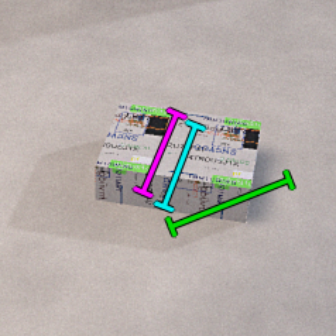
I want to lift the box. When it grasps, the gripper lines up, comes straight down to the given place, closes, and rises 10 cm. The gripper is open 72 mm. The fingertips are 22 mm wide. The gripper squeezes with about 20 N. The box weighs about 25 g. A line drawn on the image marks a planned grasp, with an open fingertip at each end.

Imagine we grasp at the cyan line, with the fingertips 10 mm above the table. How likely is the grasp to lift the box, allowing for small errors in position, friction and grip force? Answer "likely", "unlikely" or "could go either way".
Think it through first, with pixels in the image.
Open fingertips: (164, 206) and (195, 125)
Way in: clear.
The fingers overlap it by 12 mm from their tips.
Width at the pads: 58 mm
Once gripped, the pads press on it head-on.
Weight: about 25 g
Center of mass: (180, 159), 1 mm horizontally from the middle of where it's gripped
The pads can hold that.
Answer: likely
